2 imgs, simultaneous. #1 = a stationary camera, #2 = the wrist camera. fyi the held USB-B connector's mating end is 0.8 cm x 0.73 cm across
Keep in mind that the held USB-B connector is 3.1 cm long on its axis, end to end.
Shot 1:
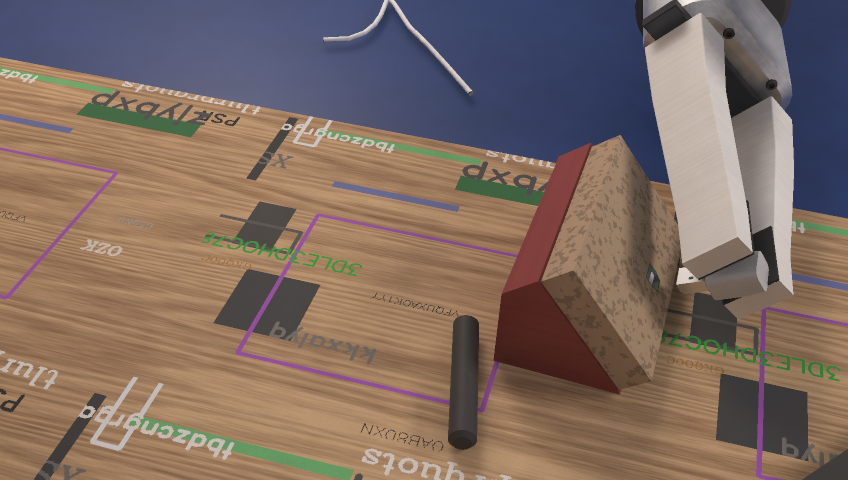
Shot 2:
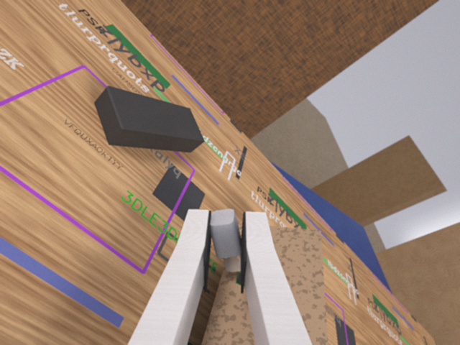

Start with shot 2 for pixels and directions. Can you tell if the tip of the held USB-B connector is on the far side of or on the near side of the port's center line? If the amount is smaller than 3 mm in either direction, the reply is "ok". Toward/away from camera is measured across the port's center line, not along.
ok
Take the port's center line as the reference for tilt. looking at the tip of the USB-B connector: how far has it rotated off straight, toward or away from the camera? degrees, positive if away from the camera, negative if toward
-6.1°
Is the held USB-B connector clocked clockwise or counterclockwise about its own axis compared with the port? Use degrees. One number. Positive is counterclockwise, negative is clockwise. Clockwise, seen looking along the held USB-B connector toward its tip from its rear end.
11.0
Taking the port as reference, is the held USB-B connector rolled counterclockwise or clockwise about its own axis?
counterclockwise
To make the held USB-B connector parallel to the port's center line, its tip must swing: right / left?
left
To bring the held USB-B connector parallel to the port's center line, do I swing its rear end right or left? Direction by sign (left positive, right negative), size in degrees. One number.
-6.6
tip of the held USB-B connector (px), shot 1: (680, 282)
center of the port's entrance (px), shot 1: (653, 278)
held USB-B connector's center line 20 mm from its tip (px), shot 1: (732, 275)
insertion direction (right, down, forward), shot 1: [-0.76, 0.31, 0.57]
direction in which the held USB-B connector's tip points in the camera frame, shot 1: [-0.80, 0.16, 0.57]
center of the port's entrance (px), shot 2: (244, 278)
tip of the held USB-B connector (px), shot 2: (233, 266)
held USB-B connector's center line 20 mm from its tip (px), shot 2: (226, 235)
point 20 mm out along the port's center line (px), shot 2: (243, 252)
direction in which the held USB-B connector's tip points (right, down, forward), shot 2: [0.17, 0.89, 0.43]
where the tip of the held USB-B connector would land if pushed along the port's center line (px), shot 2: (234, 277)
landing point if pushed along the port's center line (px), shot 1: (660, 288)
